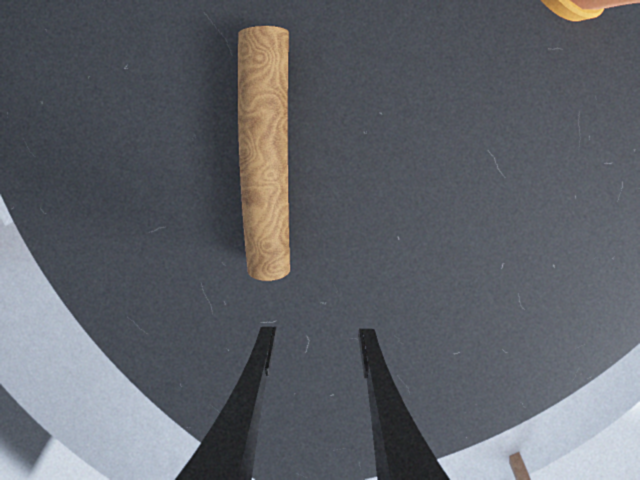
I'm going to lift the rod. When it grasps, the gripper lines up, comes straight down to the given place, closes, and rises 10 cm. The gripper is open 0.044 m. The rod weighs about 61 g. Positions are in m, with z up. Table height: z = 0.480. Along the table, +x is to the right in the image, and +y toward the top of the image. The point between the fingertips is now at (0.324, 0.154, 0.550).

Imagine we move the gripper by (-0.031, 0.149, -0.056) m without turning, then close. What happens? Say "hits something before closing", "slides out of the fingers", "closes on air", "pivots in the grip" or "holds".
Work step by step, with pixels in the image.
Open fingertips: (229, 53) and (303, 49)
Their height above the table: 0.014 m
Way in: clear.
The fingers overlap it by 0.015 m from their tips.
Width at the pads: 0.028 m
Once gripped, the pads press on it head-on.
Weight: about 61 g
Center of mass: (263, 157), 0.065 m horizontally from the middle of where it's gripped
The pads can hold that.
Answer: holds

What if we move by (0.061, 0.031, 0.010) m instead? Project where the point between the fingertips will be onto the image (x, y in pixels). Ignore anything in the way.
(443, 291)

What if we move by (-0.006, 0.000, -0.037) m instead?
(309, 294)

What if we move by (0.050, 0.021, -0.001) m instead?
(414, 297)

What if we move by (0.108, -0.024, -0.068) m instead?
(451, 294)
